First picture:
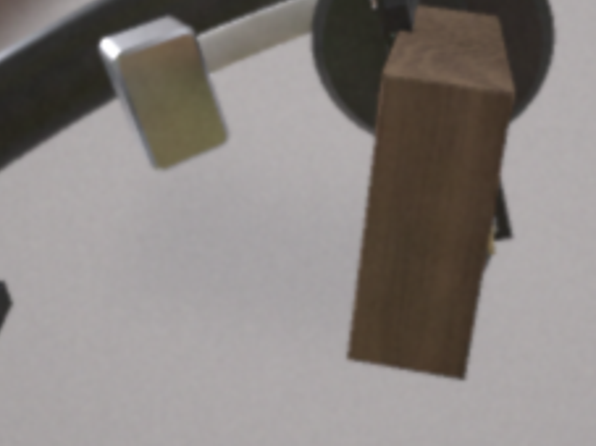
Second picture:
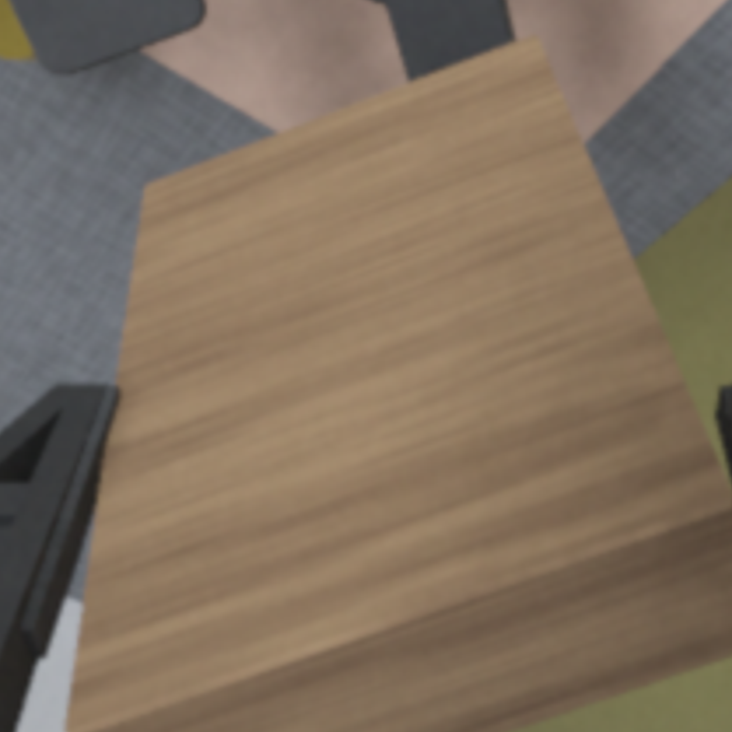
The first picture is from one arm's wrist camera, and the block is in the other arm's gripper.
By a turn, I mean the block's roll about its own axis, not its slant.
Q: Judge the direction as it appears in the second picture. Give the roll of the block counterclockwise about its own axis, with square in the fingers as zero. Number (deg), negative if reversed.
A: 20

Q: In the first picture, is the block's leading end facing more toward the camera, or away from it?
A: Toward

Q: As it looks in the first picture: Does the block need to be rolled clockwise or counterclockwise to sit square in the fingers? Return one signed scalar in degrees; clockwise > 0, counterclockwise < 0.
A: -20
